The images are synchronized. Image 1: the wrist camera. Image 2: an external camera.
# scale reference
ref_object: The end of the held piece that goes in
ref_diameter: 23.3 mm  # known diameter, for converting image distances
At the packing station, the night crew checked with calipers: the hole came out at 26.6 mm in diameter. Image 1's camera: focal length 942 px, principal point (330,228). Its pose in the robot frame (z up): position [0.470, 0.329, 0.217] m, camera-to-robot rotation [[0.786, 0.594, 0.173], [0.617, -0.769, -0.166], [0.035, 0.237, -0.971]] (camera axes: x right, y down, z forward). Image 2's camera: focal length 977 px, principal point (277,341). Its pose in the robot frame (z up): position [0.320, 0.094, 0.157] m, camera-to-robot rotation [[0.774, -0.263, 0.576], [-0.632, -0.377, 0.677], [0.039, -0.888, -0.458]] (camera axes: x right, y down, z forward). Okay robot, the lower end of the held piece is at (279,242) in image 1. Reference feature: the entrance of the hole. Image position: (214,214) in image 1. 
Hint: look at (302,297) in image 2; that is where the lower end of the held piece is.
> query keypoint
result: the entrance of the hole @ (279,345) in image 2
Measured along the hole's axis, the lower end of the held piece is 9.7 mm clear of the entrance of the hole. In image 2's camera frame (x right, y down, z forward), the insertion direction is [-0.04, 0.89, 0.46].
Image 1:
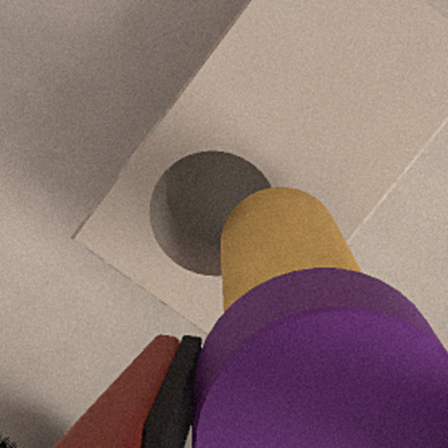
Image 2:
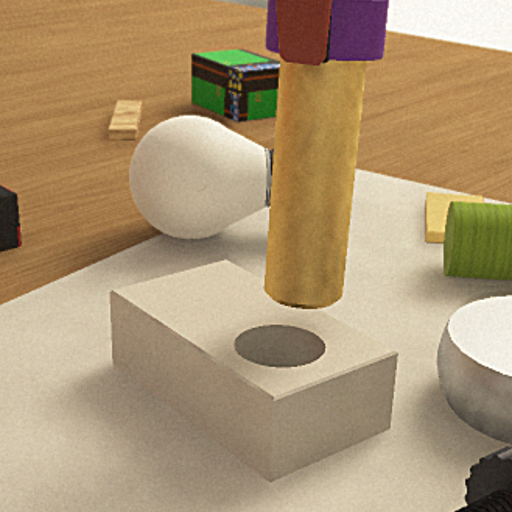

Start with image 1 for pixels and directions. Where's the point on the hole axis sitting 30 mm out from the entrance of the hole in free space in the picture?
(199,252)
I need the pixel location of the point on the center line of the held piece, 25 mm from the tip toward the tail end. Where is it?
(290,280)
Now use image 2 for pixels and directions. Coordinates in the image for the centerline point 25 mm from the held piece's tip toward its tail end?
(310,215)
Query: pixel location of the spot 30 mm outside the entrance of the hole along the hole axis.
(284,248)
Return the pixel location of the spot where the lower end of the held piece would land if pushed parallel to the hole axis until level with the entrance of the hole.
(301,326)
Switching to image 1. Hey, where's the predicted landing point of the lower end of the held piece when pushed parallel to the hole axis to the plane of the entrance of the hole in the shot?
(280,230)
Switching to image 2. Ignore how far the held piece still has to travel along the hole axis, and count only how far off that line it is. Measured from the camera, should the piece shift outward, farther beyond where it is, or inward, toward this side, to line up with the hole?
Inward
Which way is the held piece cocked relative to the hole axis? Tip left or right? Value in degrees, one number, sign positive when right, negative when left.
-2
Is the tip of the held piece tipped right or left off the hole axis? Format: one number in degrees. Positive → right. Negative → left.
-2
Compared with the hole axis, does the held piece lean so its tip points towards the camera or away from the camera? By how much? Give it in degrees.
5° towards
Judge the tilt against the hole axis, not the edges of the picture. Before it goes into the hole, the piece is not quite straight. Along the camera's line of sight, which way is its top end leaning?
Away from the camera
